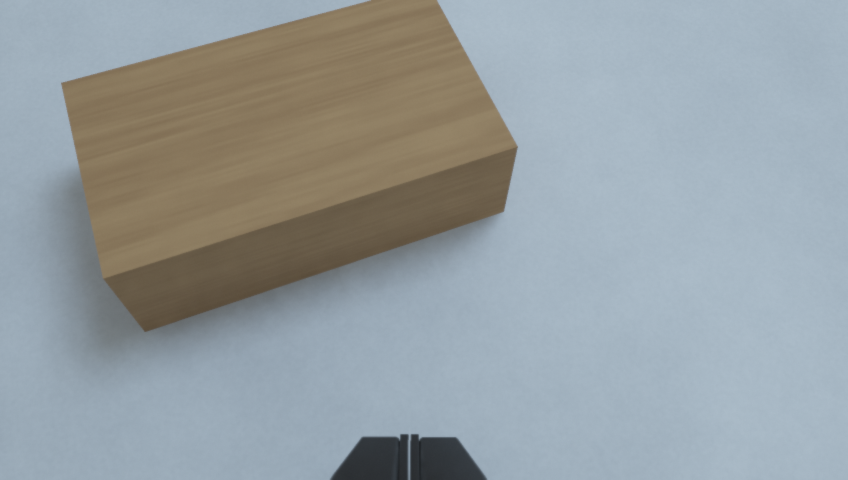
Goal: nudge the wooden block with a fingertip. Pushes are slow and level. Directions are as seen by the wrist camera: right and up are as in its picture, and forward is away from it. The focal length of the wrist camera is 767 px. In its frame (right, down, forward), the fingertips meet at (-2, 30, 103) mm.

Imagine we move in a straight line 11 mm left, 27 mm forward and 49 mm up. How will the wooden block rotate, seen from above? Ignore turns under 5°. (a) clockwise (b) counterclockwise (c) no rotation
b

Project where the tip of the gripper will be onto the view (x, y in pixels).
(348, 127)
